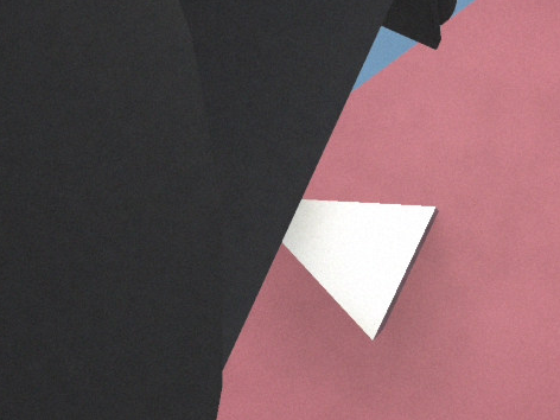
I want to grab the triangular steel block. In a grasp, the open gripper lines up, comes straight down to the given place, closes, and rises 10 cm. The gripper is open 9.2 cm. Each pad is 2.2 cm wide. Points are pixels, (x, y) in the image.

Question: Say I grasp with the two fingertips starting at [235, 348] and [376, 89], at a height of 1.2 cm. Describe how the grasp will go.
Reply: It's held firmly, and lifts cleanly.
